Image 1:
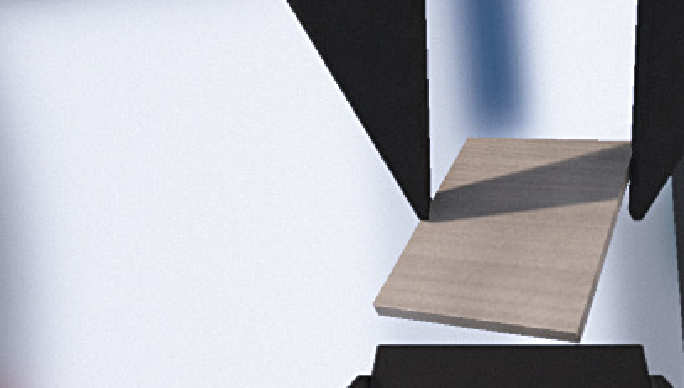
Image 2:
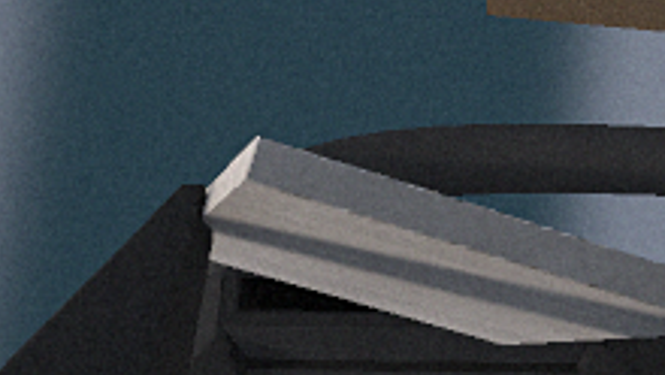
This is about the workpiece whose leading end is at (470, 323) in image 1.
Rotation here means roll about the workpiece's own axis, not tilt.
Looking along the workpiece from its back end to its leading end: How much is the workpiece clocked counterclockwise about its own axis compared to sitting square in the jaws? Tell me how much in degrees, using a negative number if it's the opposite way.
-13
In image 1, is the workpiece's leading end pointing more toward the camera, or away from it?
Toward
